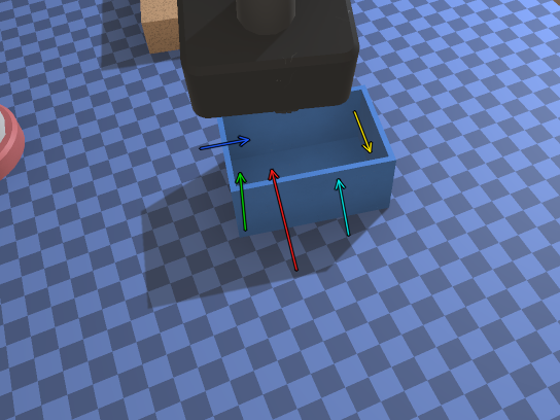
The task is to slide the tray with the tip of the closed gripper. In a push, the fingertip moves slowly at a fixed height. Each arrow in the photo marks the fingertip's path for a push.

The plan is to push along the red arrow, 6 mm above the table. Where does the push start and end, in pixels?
From (296, 269) to (271, 170)

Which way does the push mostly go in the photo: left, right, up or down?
up

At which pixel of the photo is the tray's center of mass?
(303, 164)

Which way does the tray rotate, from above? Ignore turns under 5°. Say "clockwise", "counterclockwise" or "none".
clockwise
